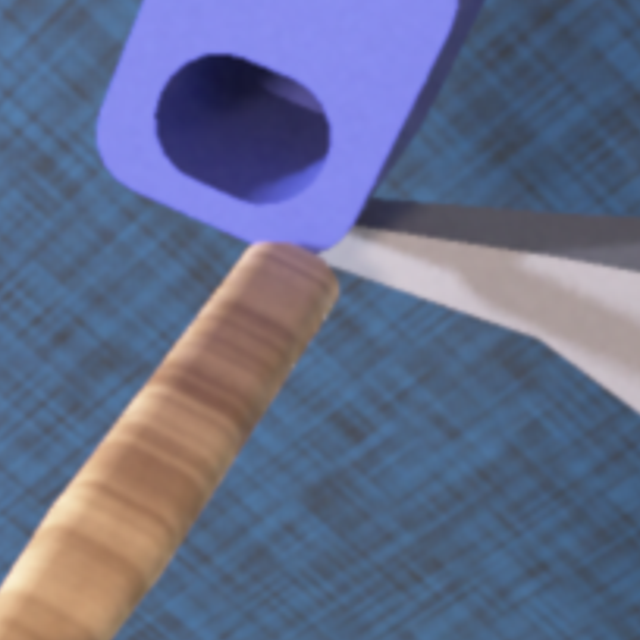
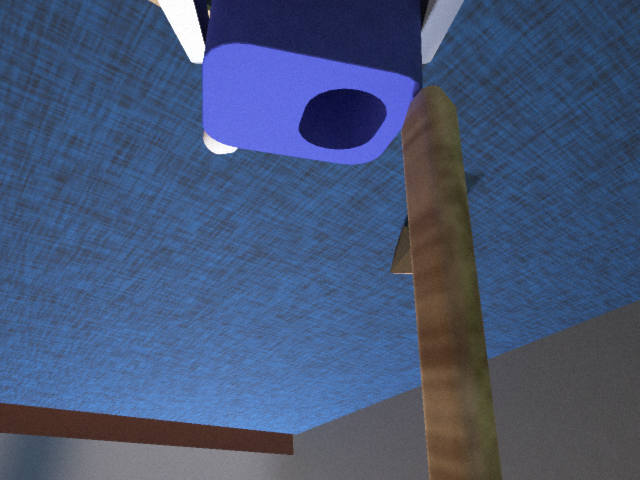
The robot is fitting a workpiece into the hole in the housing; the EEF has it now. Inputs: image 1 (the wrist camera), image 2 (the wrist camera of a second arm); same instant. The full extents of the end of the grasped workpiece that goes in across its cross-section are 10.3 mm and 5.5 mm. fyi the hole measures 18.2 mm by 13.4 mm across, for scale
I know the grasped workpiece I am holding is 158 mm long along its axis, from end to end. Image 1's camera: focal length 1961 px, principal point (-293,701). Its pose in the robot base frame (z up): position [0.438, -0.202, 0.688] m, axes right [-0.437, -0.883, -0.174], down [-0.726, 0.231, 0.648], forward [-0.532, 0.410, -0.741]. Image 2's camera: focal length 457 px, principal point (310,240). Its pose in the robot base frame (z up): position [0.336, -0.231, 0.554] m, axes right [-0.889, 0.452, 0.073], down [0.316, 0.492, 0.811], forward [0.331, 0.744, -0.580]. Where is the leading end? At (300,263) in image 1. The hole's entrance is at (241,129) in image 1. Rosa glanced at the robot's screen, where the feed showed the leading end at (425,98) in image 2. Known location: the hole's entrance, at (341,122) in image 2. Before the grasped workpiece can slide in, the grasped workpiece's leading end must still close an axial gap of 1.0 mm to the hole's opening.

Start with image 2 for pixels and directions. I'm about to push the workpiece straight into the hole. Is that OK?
Not yet. Tilt the workpiece's back end 3.6 degrees left, pivoting on its leading end. Turn it 2.9 degrees counterclockwise, as seen from its back end. Shift the workpiece 13 mm left and 7 mm to the far side. Then guide it straight in.
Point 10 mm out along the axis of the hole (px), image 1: (214,157)
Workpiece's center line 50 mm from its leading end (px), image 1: (145,485)
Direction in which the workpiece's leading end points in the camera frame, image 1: [0.48, -0.53, 0.70]
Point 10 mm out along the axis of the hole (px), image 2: (339,176)
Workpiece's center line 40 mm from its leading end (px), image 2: (453,381)
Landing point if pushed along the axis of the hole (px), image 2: (425,92)
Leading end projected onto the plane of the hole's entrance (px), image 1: (302,260)

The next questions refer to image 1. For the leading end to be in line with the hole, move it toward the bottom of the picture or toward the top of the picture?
Up

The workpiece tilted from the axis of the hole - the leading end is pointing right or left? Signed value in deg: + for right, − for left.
+1.2

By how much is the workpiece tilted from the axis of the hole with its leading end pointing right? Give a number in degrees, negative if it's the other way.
+1.2
